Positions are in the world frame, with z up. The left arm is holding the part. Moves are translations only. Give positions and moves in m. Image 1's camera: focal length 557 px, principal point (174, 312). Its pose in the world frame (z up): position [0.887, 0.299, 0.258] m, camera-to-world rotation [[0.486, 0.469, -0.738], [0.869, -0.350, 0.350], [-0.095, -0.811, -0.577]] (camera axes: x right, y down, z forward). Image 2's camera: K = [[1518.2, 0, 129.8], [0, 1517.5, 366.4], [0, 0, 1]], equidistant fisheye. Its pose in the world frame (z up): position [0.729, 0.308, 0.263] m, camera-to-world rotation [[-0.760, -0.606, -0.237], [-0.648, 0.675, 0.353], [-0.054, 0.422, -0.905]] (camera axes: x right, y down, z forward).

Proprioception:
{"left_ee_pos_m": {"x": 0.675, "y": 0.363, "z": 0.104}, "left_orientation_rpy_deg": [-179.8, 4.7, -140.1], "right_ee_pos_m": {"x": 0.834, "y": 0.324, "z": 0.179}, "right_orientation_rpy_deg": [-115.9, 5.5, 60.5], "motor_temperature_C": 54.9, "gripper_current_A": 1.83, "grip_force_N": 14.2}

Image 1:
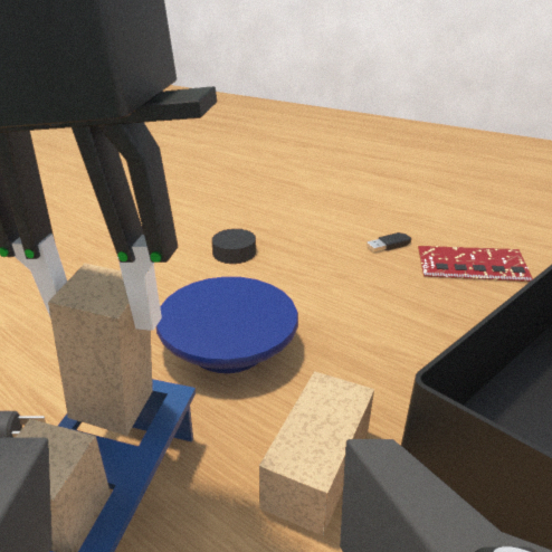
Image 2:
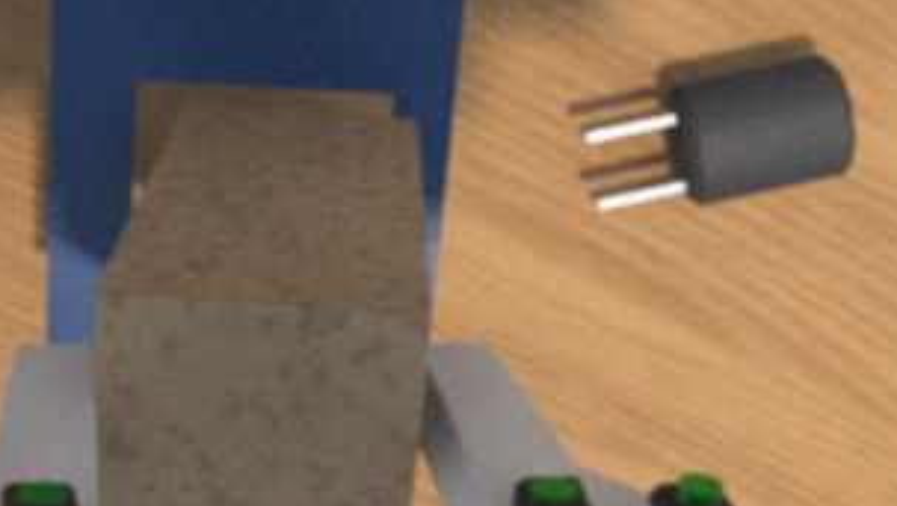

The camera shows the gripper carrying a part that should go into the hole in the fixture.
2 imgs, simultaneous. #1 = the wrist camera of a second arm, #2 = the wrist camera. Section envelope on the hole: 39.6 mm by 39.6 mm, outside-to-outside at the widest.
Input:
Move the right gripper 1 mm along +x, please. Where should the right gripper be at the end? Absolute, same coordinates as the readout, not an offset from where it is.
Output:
{"x": 0.835, "y": 0.324, "z": 0.179}
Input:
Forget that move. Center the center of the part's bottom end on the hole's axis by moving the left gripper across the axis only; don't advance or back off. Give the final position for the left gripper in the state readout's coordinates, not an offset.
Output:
{"x": 0.679, "y": 0.366, "z": 0.104}
